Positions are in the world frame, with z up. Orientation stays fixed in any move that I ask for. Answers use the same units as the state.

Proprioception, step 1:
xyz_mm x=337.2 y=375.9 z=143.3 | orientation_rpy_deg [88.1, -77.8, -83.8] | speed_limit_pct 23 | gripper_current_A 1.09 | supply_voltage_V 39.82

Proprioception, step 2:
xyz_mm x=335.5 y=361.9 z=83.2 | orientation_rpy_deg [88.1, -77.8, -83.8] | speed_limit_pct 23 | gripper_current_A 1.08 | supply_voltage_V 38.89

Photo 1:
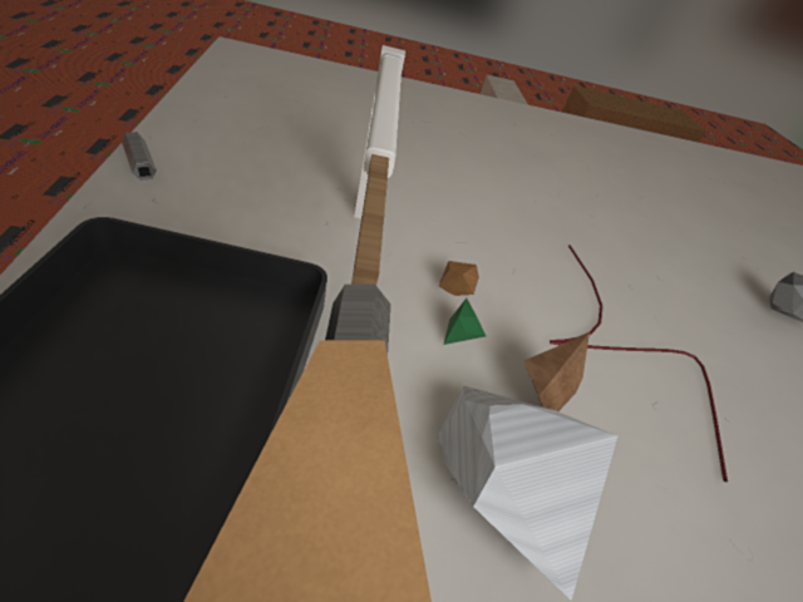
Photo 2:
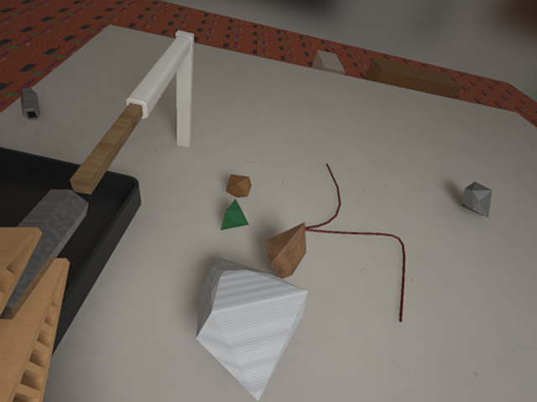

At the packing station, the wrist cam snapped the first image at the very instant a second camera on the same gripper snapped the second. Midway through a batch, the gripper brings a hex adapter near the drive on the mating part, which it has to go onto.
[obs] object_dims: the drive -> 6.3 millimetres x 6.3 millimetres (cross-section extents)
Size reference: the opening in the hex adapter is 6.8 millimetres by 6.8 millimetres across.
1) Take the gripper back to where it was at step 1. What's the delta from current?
x=1.7 y=14.0 z=60.1

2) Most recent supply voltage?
38.89 V
